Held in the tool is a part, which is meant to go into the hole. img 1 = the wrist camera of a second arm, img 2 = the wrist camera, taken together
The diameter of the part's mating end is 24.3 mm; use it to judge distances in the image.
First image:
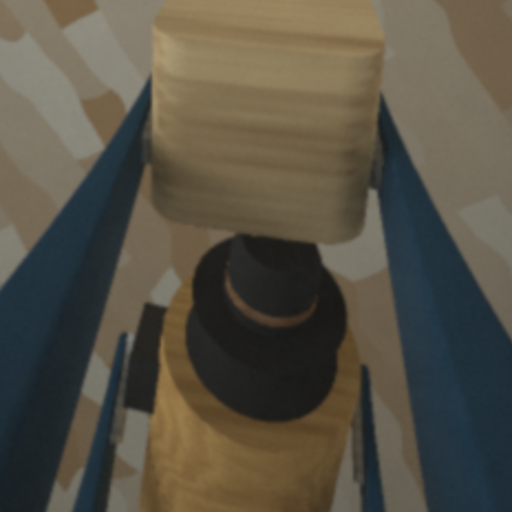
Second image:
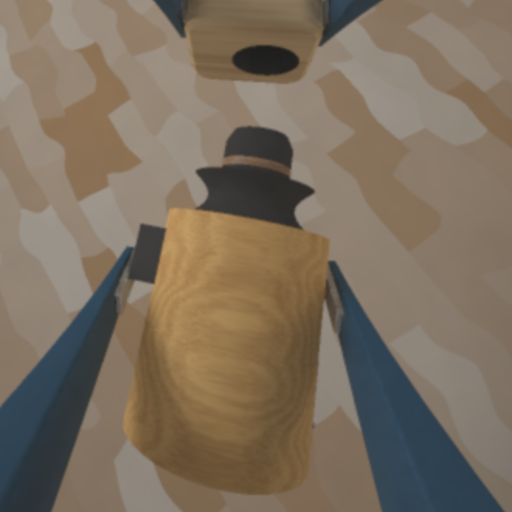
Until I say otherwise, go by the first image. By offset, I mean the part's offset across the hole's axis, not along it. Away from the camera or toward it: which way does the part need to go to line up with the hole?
toward
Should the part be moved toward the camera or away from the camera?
toward the camera
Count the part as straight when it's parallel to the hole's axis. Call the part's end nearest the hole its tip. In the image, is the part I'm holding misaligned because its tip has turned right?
Yes
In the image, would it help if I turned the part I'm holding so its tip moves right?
No
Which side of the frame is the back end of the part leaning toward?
Left
